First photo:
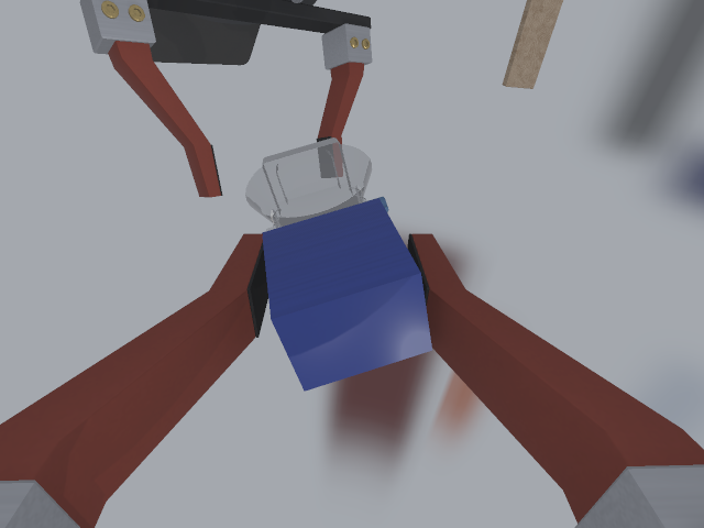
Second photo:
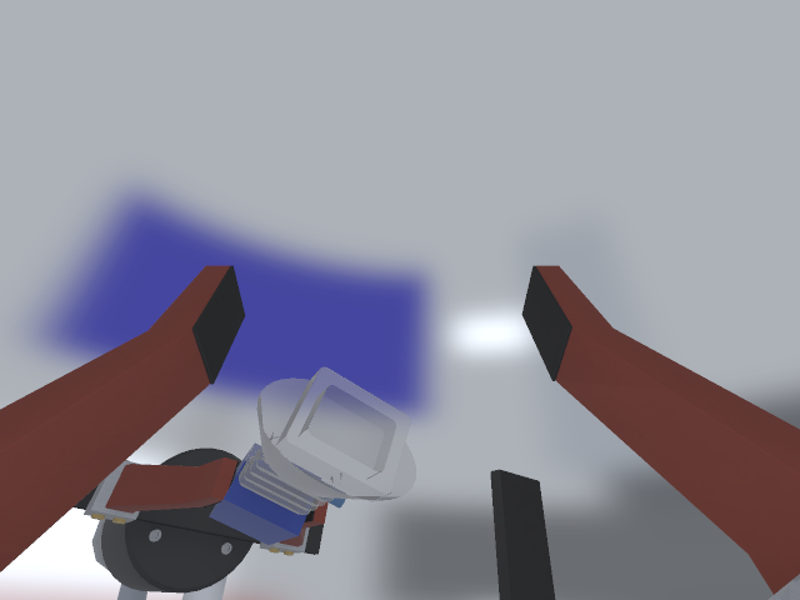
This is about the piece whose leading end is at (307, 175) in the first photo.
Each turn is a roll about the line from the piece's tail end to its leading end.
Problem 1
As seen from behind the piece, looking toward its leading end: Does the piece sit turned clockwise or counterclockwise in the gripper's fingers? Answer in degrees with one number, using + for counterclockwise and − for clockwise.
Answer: 14

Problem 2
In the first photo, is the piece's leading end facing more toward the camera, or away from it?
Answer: away

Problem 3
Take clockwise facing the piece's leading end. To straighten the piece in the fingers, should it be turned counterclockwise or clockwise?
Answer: counterclockwise

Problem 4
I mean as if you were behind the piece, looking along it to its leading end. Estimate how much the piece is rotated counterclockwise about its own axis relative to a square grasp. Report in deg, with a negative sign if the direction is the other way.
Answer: 14
